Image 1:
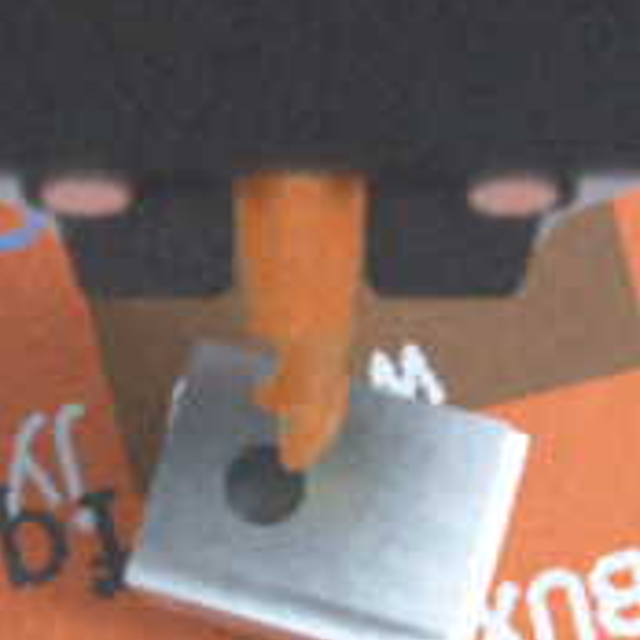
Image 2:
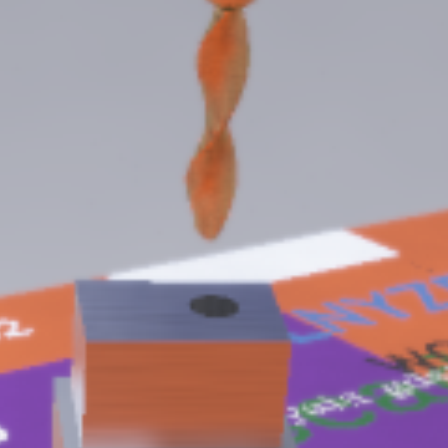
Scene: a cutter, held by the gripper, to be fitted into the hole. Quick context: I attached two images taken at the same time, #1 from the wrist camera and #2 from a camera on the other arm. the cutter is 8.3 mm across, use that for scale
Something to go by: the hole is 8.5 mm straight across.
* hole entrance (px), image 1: (264, 485)
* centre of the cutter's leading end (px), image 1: (299, 429)
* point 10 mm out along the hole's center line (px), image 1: (260, 471)
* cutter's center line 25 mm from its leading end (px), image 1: (299, 348)
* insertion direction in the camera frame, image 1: [0.03, 0.11, 0.99]
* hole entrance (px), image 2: (214, 306)
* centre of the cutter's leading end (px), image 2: (206, 227)
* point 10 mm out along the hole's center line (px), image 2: (218, 252)
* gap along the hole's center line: 16.2 mm
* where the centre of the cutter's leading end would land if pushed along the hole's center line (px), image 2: (199, 317)
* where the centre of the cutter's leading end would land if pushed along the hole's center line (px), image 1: (303, 455)
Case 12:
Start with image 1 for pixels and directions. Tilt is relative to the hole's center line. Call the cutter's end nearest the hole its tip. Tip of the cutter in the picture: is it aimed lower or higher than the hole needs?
lower
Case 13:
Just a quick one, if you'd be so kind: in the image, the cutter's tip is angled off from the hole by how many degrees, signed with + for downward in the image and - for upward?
+6°
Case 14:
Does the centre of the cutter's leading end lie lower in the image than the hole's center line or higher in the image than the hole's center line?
higher
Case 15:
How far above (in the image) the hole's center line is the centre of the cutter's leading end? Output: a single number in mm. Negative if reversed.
3.1
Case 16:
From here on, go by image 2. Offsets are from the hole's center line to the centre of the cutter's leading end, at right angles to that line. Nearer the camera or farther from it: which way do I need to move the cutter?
Farther from it.
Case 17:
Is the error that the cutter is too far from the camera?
No
